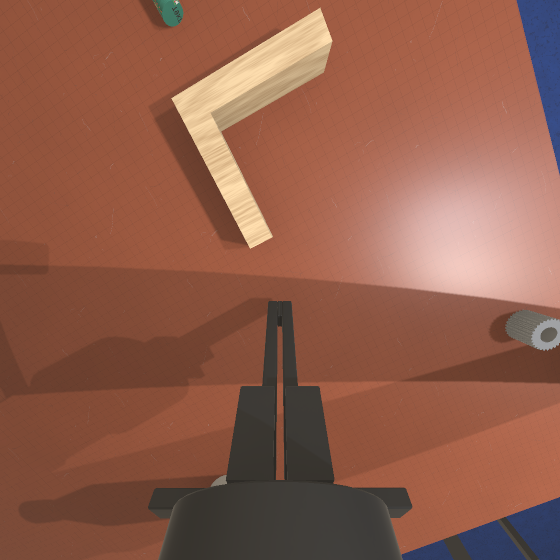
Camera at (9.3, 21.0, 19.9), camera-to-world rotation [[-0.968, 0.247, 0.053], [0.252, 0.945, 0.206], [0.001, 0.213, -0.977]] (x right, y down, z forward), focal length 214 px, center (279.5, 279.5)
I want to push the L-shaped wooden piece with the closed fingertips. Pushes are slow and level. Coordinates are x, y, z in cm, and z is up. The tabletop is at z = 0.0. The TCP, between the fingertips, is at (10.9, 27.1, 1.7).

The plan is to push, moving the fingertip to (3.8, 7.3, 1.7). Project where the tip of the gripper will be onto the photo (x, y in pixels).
(307, 15)

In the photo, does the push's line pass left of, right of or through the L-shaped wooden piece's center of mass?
Right of it

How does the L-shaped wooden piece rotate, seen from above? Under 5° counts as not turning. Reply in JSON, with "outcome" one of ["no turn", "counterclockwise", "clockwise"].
{"outcome": "counterclockwise"}

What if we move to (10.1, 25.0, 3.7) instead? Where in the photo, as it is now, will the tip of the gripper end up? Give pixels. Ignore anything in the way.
(283, 286)
